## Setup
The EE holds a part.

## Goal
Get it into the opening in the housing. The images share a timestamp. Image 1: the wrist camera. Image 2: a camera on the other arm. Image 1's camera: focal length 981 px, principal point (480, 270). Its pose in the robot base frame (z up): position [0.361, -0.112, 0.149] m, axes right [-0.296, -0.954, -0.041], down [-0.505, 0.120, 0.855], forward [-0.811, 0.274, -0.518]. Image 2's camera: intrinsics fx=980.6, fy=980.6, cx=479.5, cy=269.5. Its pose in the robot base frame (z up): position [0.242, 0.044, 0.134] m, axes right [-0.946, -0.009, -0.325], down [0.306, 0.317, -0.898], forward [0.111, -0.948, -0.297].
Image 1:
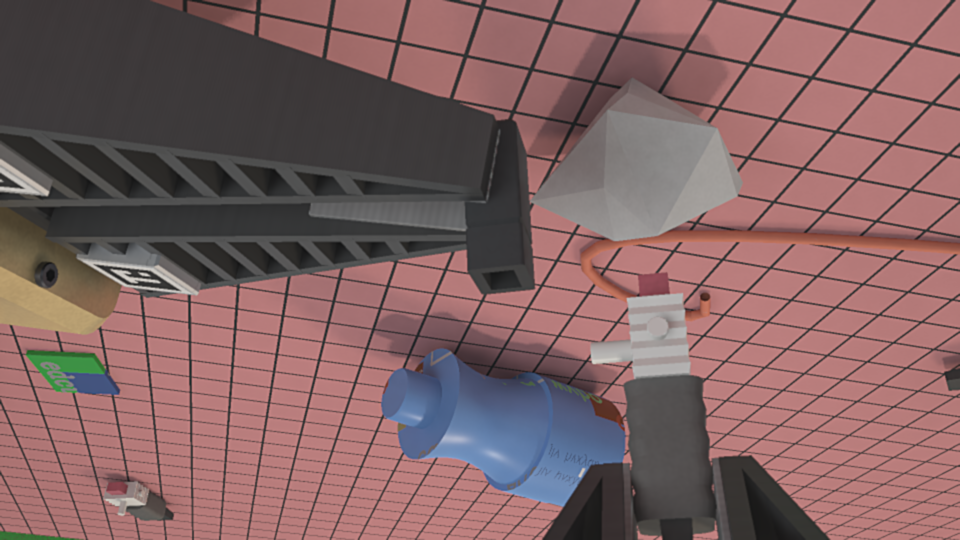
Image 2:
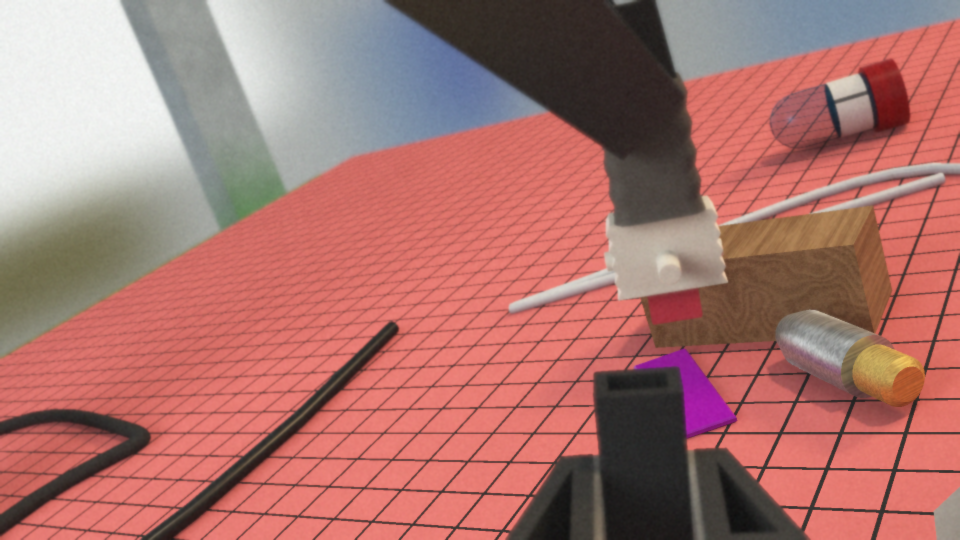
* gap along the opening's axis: 0.0006 m
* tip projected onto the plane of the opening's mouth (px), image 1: (653, 279)
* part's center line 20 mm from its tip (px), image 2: (655, 191)
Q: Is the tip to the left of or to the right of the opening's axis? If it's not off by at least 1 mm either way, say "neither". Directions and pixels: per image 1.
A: right
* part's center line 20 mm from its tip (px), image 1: (665, 411)
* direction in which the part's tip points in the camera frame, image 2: [0.22, 0.93, 0.29]
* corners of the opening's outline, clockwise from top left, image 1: (481, 273), (513, 269), (522, 287), (491, 290)
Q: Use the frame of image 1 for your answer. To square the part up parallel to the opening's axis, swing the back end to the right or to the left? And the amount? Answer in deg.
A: 1° right
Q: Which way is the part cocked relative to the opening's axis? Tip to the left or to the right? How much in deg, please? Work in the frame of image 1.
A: 1° right
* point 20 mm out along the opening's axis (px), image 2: (625, 238)
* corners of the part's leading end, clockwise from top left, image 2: (651, 314), (700, 306), (703, 317), (652, 325)
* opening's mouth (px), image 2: (637, 381)
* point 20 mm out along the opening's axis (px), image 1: (509, 413)
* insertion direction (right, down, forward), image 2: [0.12, 0.95, 0.29]
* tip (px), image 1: (653, 283)
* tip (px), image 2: (676, 316)
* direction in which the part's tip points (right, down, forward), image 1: [-0.01, -0.90, 0.43]
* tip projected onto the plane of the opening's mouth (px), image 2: (676, 319)
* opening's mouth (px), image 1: (502, 280)
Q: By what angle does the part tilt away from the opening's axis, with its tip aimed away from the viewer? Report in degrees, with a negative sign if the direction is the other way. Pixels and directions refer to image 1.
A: +5
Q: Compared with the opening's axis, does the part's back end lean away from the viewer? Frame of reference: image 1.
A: no
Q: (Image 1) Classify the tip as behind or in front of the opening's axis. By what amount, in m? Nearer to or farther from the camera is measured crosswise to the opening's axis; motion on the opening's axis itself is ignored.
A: 0.0051 m behind
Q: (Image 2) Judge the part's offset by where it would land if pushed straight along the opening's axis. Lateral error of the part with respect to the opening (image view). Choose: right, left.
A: Right
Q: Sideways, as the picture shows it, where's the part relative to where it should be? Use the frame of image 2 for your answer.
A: Too far right
